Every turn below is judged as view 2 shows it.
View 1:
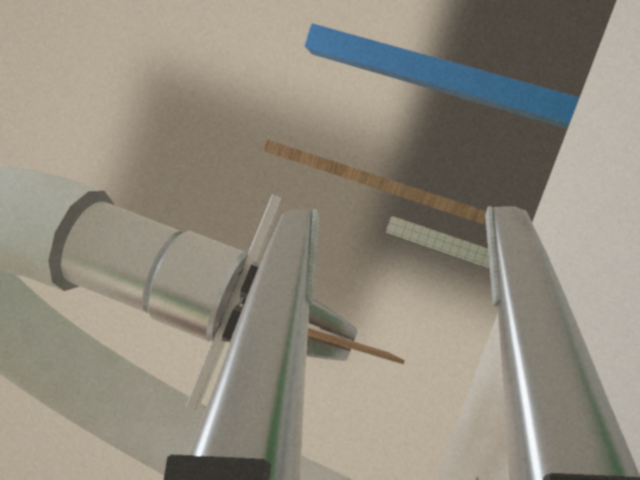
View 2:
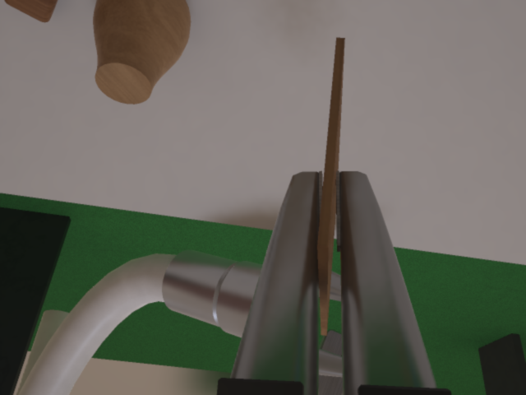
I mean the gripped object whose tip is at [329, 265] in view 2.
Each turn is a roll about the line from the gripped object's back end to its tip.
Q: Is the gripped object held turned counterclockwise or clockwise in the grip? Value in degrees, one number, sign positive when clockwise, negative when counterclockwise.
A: 5
